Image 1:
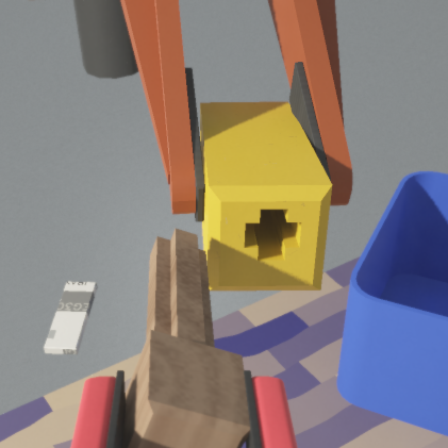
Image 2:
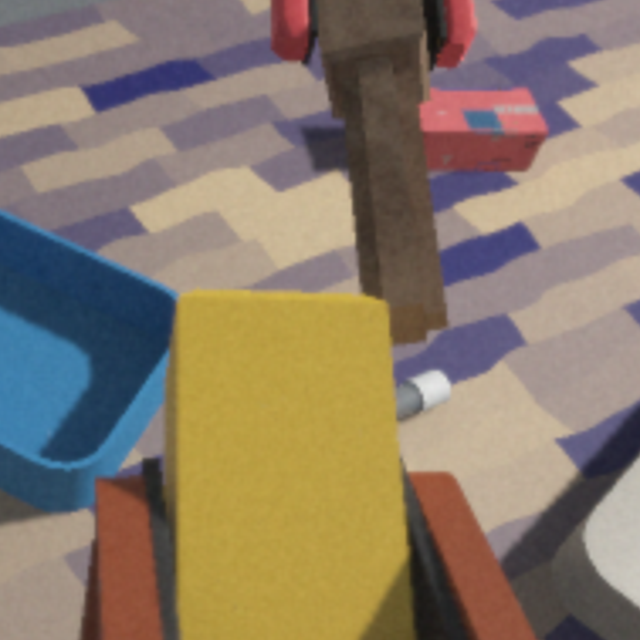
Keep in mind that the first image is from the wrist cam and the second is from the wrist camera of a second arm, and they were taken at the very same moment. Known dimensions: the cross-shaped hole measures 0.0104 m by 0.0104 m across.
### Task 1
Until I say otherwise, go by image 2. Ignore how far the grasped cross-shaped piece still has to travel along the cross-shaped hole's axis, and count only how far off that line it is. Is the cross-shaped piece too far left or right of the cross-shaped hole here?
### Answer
right

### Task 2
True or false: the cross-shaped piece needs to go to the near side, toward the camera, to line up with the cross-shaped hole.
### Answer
True

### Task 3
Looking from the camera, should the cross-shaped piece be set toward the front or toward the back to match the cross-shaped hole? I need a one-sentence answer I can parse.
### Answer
It should be set toward the front.

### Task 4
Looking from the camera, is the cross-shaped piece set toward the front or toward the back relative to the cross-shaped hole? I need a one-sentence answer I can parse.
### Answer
It is set toward the back.

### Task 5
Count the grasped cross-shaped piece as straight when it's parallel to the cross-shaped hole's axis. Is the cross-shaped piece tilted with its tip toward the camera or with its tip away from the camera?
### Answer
It's tilted 2° with its tip toward the camera.

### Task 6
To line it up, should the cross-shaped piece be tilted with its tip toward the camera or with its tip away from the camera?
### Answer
Tilt it 2° with its tip away from the camera.
